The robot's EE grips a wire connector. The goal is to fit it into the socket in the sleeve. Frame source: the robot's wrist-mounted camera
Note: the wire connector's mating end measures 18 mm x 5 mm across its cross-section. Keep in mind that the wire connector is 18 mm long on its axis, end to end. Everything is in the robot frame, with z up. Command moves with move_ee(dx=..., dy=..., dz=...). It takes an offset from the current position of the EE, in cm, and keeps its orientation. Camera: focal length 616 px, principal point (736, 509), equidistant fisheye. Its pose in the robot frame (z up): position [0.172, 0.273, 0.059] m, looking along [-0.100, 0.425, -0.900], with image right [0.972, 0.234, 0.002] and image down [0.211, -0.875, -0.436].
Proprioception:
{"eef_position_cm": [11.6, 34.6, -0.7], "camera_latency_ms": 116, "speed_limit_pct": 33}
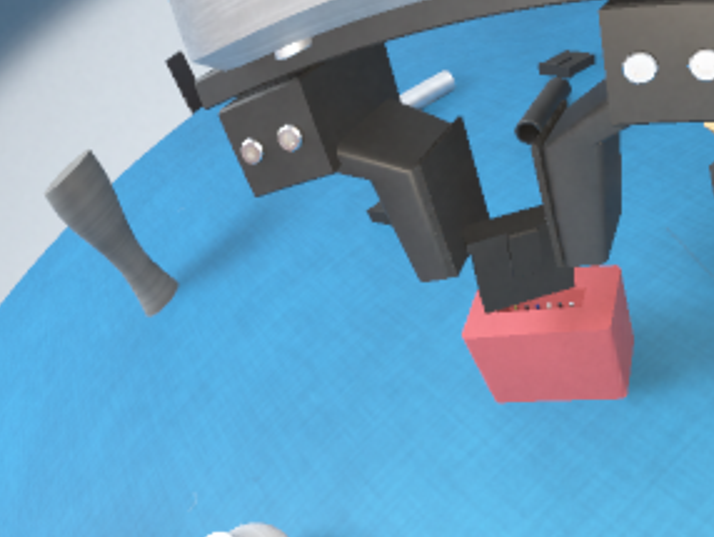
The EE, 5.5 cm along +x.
move_ee(dx=5.5, dy=0.0, dz=0.0)

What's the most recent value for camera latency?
116 ms
